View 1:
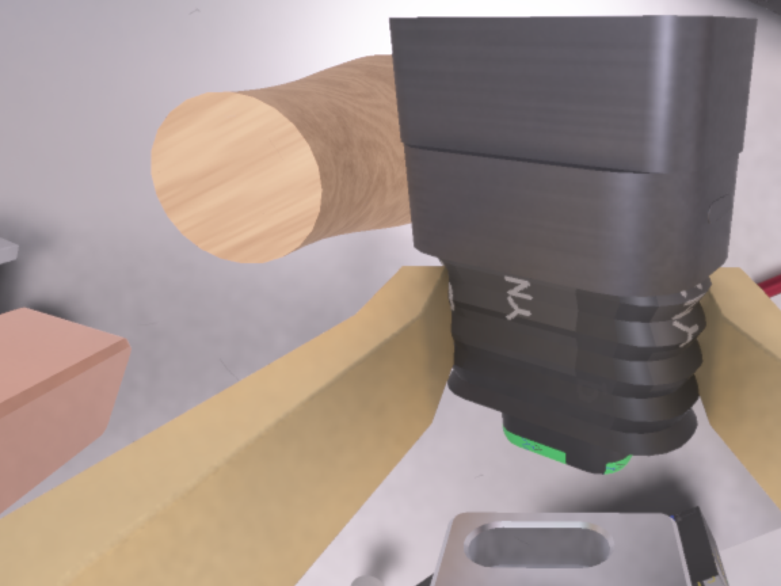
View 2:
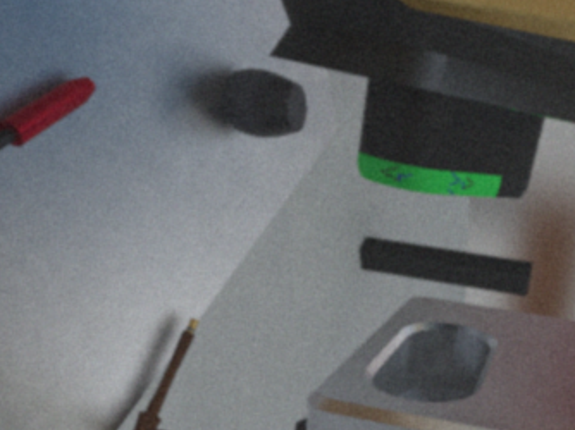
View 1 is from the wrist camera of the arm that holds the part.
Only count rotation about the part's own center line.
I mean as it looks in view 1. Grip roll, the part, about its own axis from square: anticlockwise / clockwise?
clockwise
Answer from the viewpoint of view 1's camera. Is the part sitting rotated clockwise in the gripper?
yes
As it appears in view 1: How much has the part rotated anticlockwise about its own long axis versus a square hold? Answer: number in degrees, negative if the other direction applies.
-31
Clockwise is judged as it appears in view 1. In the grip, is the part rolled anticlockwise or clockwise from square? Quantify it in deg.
clockwise, 31°
